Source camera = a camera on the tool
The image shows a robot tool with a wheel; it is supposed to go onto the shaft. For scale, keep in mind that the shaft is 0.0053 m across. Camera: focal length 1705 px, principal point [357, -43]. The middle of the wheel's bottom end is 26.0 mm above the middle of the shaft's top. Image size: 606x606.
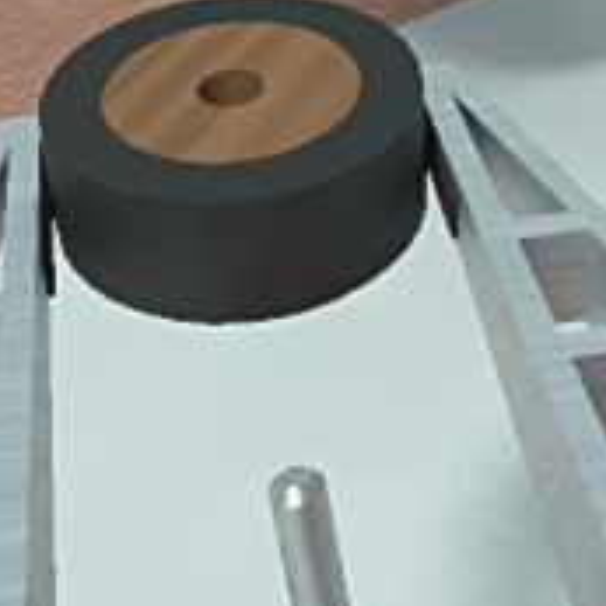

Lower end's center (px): [243, 209]
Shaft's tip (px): [294, 476]
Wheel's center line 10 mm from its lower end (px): [233, 109]
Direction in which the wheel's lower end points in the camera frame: [0.05, 0.88, 0.47]
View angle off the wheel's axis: 54°
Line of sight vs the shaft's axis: 55°
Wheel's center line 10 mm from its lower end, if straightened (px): [222, 101]
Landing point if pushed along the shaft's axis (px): [295, 467]
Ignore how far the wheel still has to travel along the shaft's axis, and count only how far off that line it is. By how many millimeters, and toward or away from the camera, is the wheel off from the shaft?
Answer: 1 mm away from the camera.
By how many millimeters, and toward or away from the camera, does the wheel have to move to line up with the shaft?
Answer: 1 mm toward the camera.
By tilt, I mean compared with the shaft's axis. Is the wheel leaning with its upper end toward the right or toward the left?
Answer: Its upper end is leaning toward the right.
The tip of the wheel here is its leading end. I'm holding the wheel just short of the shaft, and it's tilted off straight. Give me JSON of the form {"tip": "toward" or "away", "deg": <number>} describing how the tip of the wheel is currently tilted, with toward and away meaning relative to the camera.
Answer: {"tip": "away", "deg": 10}
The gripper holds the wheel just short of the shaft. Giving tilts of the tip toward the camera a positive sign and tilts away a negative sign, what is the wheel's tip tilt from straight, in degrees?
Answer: -10°
